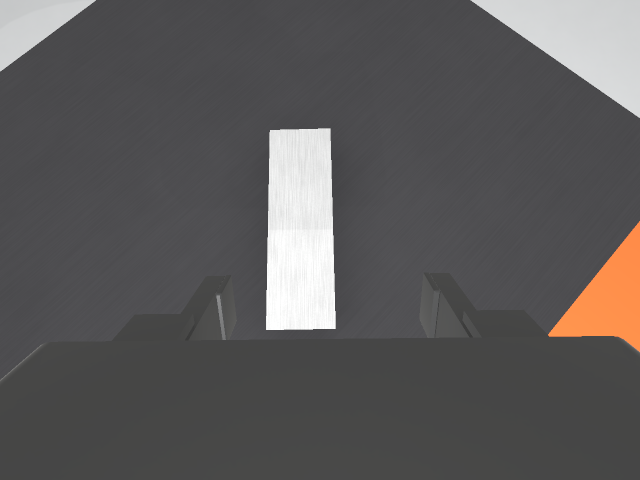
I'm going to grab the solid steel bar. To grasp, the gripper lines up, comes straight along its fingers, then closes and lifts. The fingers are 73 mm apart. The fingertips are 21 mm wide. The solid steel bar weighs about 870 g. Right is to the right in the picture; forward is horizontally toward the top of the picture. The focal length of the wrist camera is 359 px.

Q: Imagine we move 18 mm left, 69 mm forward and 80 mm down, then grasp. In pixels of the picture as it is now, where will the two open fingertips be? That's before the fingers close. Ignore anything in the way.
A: (244, 201) and (355, 199)

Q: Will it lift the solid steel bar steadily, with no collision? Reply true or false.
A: true
